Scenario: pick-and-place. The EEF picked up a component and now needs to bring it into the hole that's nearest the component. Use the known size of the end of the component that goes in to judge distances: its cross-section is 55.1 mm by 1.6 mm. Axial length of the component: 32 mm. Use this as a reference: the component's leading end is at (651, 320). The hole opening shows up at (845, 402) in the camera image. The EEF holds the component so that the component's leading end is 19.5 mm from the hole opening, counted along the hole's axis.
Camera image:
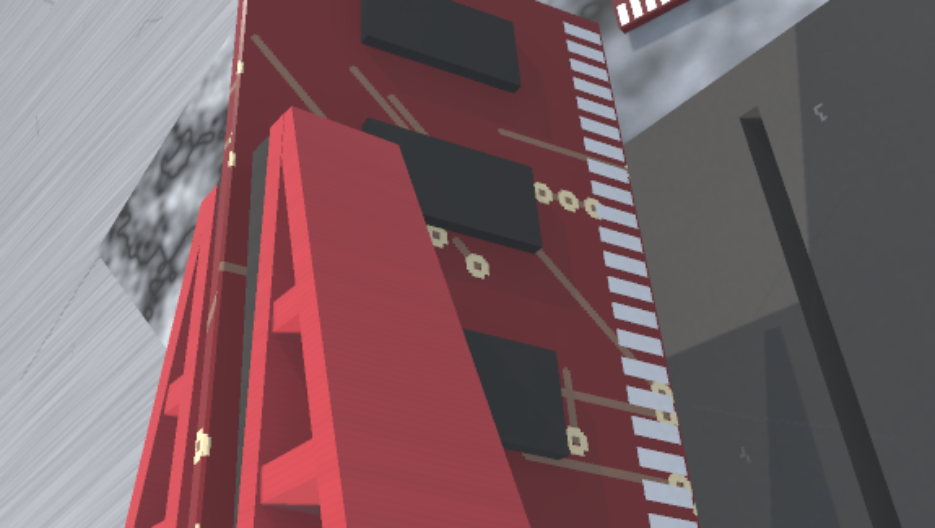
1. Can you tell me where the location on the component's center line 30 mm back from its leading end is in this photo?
(252, 216)

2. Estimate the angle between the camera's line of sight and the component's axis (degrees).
51°

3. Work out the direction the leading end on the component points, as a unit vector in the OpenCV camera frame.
[0.92, 0.26, 0.28]

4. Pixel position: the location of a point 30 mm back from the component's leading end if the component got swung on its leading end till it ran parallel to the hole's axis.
(268, 214)

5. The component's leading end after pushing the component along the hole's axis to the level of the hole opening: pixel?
(841, 373)

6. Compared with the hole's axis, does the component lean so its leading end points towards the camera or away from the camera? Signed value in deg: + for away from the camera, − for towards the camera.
-5

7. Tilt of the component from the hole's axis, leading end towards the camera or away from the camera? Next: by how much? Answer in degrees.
Towards, 5°

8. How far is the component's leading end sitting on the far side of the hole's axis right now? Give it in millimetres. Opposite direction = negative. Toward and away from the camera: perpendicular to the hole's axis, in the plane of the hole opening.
1

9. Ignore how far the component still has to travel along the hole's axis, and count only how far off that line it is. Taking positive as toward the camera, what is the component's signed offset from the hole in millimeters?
-1 mm

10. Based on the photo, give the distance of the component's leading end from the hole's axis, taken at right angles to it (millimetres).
2 mm
